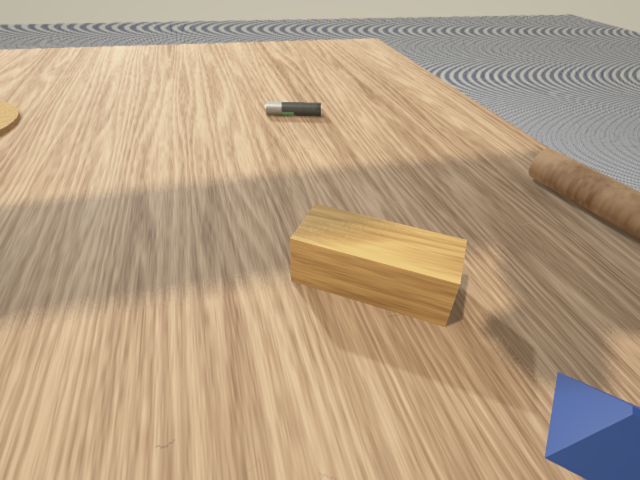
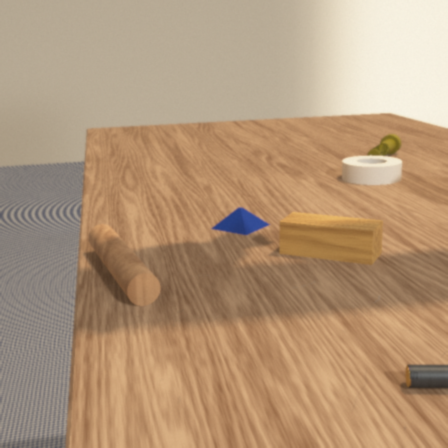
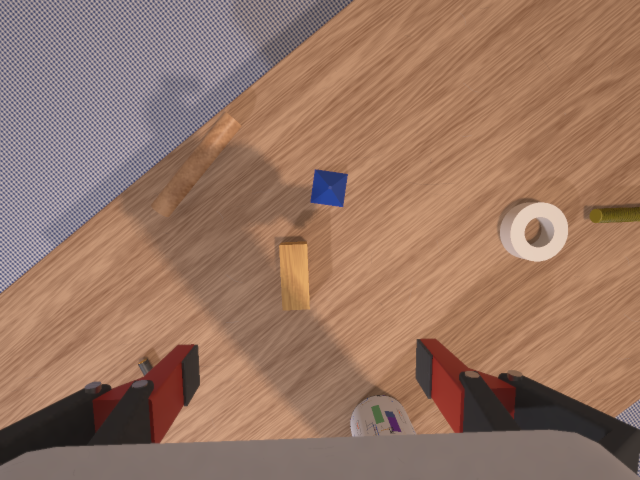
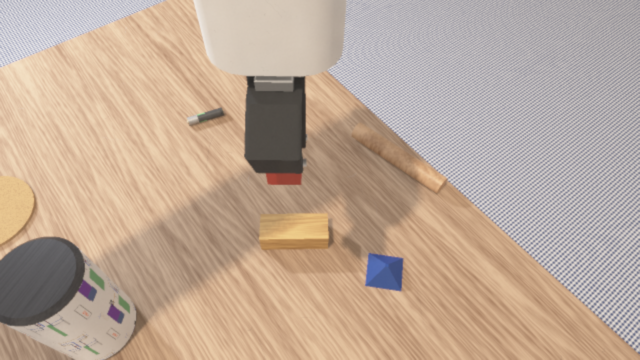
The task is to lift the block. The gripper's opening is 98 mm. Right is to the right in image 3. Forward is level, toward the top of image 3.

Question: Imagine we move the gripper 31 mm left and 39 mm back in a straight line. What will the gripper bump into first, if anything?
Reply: Nothing
